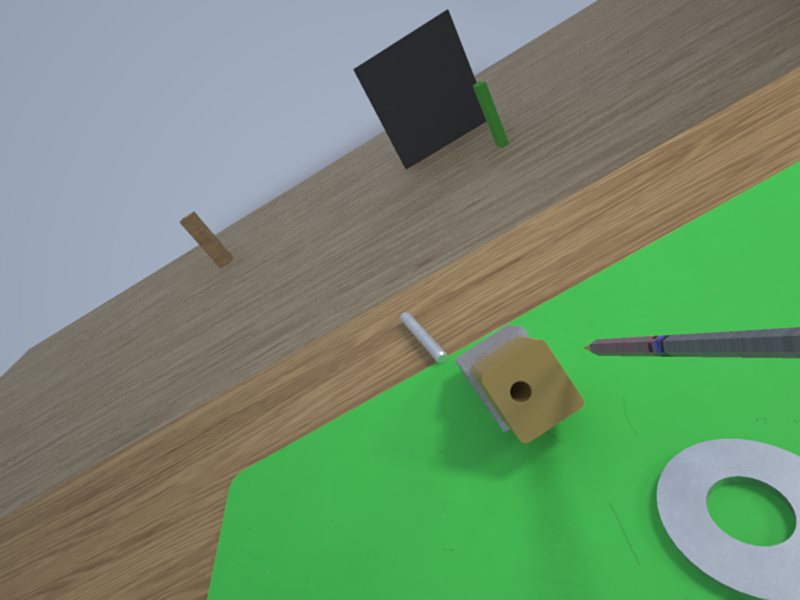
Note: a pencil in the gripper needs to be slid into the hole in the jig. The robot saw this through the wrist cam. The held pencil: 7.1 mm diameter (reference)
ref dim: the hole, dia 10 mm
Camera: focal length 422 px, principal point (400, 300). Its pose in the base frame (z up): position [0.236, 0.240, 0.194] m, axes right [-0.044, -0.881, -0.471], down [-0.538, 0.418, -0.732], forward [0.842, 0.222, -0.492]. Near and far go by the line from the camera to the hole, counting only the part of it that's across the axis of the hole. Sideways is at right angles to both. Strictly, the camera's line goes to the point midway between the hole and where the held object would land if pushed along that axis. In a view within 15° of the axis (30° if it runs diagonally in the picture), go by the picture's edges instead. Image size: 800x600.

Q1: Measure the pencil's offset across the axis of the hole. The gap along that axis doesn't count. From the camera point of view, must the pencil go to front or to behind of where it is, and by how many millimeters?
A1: To front, 17.4 mm
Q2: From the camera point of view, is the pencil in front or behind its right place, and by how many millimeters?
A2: Behind, 17.4 mm
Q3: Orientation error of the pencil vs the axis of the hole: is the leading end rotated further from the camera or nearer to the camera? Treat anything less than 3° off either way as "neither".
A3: nearer
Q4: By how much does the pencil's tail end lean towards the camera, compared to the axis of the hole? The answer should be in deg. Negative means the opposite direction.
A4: -4
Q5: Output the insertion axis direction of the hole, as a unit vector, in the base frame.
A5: [0.82, 0.22, -0.53]
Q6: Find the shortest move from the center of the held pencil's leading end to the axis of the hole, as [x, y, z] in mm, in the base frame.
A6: [-10.5, 32.4, -2.8]
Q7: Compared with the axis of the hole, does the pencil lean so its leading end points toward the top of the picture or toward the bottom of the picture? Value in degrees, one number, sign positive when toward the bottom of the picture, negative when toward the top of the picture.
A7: 7
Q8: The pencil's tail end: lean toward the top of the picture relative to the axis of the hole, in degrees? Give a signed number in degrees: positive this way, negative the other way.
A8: 7
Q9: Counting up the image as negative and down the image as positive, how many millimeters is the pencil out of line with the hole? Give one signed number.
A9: -29.5 mm
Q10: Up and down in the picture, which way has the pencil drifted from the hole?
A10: Up
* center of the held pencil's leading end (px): (585, 347)
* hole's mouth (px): (520, 392)
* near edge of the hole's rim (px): (510, 388)
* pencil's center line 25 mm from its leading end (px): (618, 347)
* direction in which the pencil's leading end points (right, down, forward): [-0.08, 0.12, 0.99]
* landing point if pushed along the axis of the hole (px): (578, 346)
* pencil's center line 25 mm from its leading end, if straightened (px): (612, 352)
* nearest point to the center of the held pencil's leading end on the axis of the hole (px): (525, 395)
